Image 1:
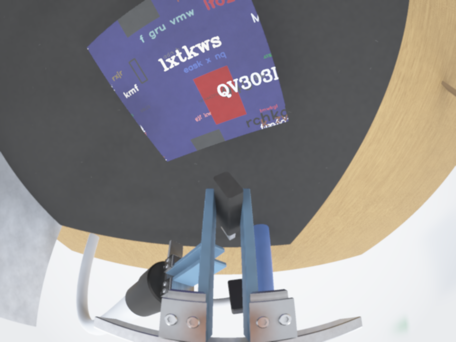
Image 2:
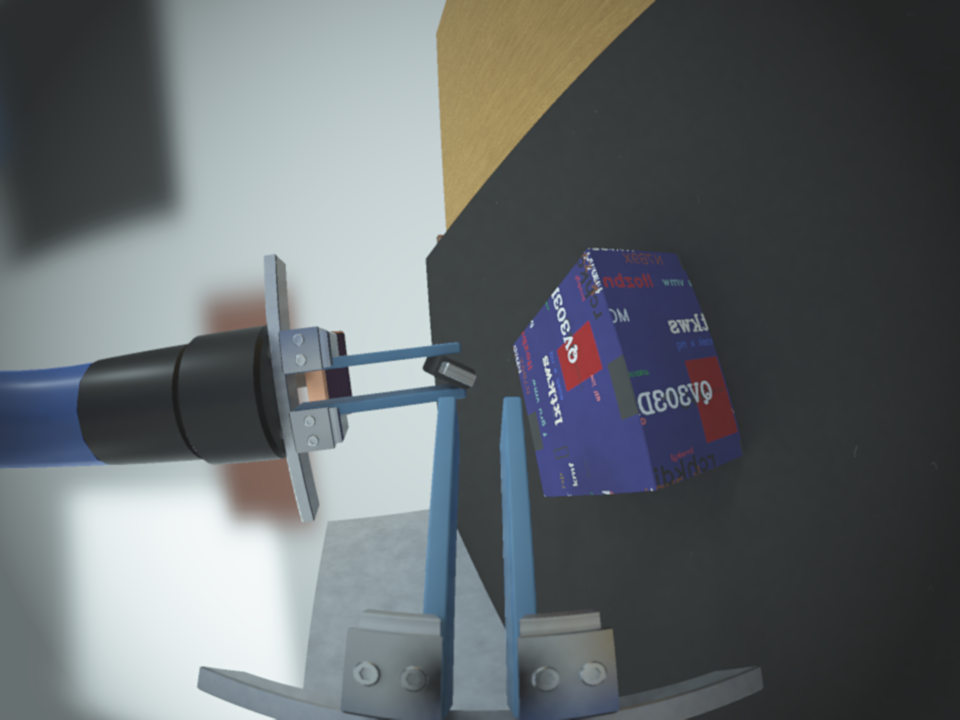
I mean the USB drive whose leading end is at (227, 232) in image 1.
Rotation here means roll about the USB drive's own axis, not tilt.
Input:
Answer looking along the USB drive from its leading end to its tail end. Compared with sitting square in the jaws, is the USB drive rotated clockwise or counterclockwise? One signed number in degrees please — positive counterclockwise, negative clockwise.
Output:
-31
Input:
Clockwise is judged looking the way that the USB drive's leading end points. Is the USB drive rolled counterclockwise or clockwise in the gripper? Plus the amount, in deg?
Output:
31° counterclockwise
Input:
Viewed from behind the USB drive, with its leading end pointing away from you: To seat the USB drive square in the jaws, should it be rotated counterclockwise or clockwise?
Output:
clockwise
